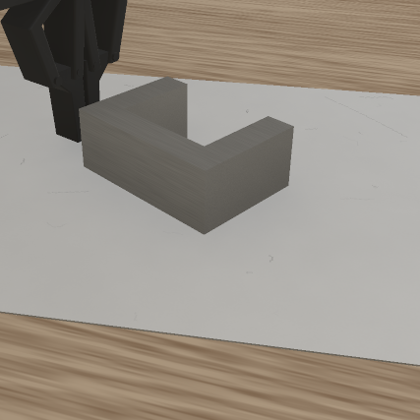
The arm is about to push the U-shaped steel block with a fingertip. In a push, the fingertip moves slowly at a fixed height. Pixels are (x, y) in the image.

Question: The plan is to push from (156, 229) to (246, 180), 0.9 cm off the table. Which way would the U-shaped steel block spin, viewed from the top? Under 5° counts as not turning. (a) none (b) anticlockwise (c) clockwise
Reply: b
